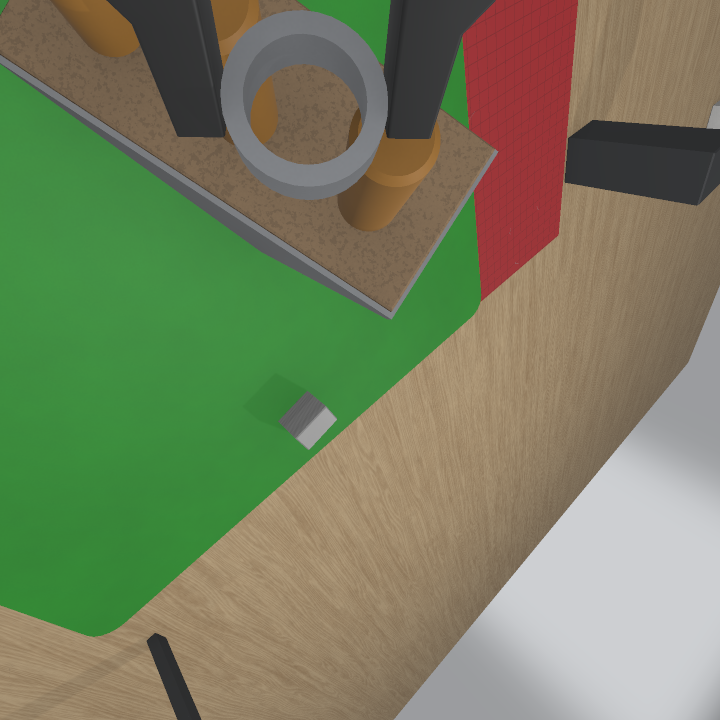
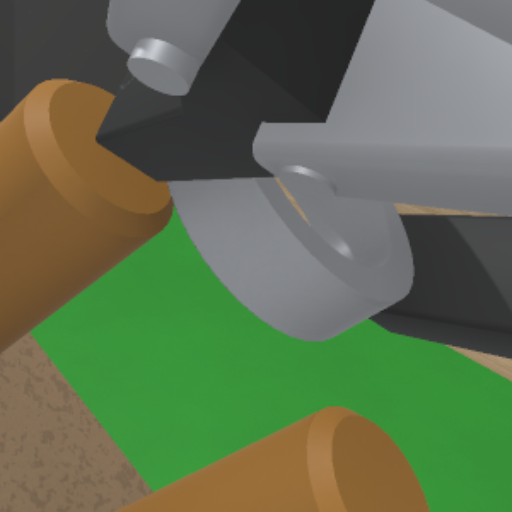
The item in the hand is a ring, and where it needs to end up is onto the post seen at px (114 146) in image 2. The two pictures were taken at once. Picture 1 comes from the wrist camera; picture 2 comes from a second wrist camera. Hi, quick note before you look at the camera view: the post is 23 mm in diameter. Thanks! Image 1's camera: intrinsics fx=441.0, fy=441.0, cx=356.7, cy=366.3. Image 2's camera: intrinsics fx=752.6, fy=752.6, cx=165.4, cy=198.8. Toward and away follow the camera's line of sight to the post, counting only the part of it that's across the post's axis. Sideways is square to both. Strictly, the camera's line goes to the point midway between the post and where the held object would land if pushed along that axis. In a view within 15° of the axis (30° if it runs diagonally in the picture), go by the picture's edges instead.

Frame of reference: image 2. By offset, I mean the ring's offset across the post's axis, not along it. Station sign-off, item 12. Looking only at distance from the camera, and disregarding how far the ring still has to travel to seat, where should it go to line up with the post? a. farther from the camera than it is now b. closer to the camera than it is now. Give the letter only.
b
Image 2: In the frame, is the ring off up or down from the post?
down
